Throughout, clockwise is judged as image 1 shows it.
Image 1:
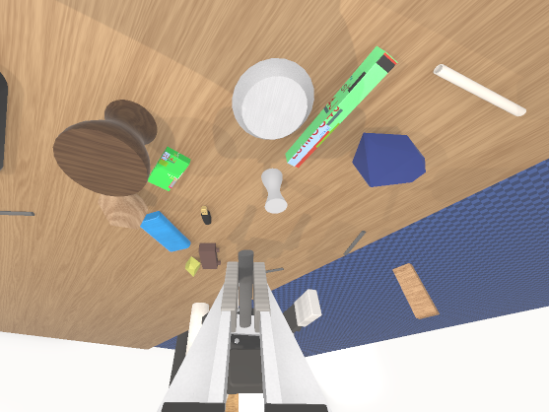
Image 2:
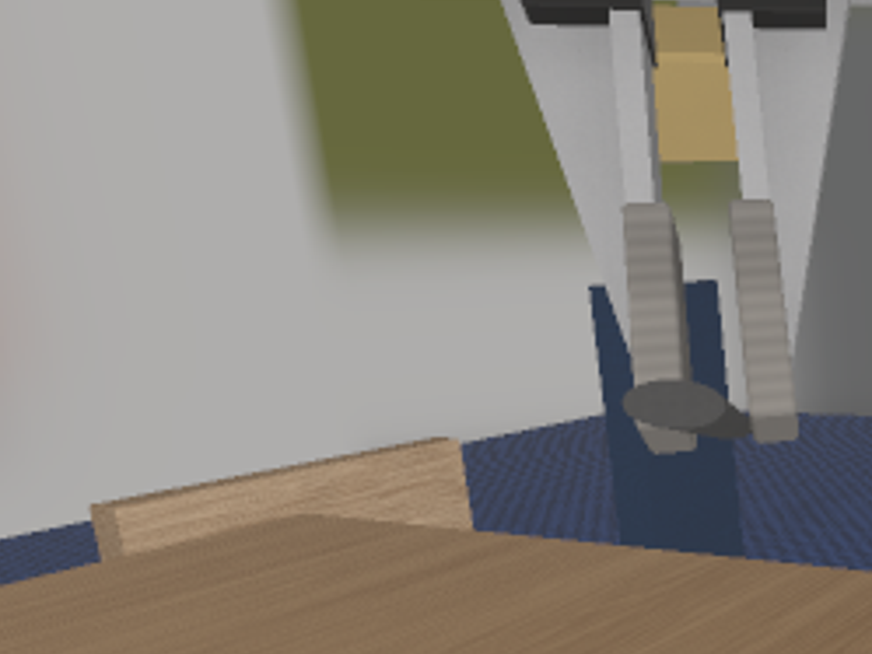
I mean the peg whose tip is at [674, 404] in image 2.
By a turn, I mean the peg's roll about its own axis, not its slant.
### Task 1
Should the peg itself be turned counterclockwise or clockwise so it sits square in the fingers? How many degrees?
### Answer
Clockwise, 8°
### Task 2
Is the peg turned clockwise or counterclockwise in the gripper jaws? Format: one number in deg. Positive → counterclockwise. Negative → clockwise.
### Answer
+8
